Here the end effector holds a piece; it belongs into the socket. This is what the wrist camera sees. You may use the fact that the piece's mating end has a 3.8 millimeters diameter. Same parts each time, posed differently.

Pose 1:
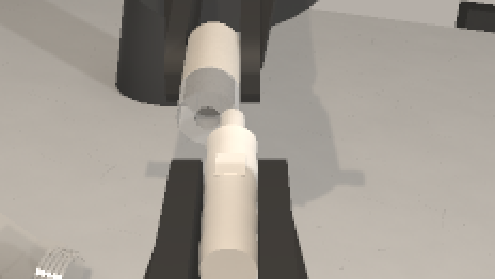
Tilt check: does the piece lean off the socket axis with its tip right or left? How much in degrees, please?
0°

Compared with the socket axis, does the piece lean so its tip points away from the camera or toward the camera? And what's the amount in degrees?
2° toward

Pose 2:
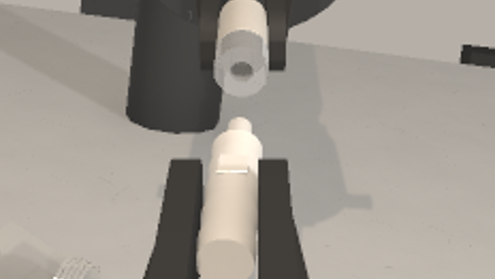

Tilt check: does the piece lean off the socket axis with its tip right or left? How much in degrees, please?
2° right

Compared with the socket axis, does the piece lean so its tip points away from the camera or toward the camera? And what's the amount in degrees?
0°

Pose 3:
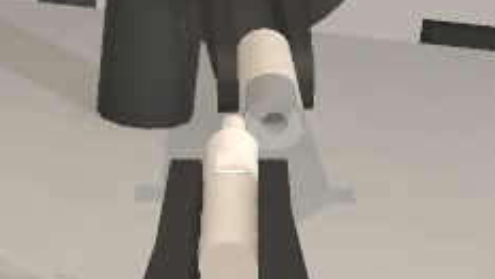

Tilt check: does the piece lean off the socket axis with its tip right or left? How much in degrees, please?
3° right

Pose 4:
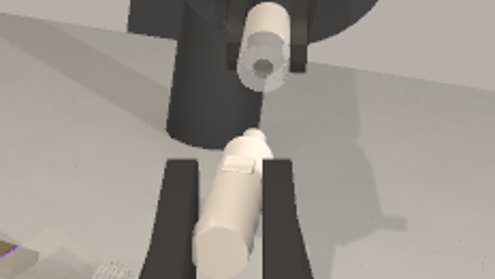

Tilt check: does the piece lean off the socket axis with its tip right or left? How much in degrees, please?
5° right

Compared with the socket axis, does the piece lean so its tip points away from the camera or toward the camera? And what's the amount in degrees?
4° away
